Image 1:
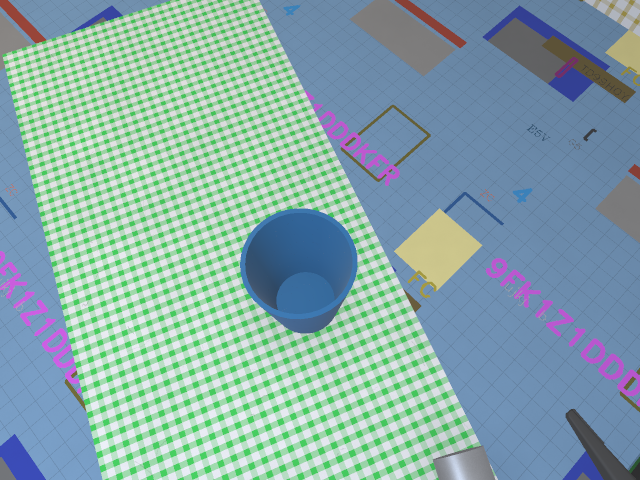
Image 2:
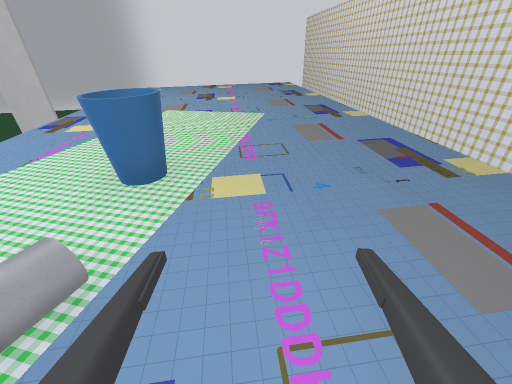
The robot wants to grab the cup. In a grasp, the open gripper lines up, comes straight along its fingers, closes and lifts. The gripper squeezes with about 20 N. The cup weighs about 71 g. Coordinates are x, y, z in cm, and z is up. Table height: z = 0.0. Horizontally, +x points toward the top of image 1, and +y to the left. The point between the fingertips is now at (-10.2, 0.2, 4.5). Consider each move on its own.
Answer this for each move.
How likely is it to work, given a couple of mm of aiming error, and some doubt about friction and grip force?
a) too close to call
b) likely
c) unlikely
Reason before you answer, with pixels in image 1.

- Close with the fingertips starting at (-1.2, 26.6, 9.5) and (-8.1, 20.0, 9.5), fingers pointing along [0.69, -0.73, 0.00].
Open fingertips: (247, 228) and (341, 325)
Their height above the table: 9.5 cm
Way in: clear.
The fingers overlap it by 3.1 cm from their tips.
Width at the pads: 7.5 cm
Once gripped, the pads press on it about 20° from head-on.
Weight: about 71 g
Center of mass: (302, 284)
The pads can hold that.
Answer: b

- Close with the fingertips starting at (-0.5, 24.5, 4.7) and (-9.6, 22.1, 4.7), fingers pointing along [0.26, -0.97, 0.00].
Open fingertips: (282, 243) and (313, 361)
Their height above the table: 4.7 cm
Way in: clear.
The fingers overlap it by 2.7 cm from their tips.
Width at the pads: 6.4 cm
Once gripped, the pads press on it about 10° from head-on.
Weight: about 71 g
Center of mass: (302, 284)
The pads can hold that.
Answer: b

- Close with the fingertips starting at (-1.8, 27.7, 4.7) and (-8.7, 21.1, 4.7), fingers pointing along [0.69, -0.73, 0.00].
Open fingertips: (242, 259) and (326, 348)
Their height above the table: 4.7 cm
Way in: clear.
The fingers overlap it by 1.3 cm from their tips.
They meet a corner or a slope.
That's too steep for friction to hold.
Answer: c

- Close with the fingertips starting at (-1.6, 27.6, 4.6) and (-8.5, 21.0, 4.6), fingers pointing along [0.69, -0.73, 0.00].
Open fingertips: (243, 257) and (327, 345)
Their height above the table: 4.6 cm
Way in: clear.
The fingers overlap it by 1.5 cm from their tips.
They meet a corner or a slope.
That's too steep for friction to hold.
Answer: c
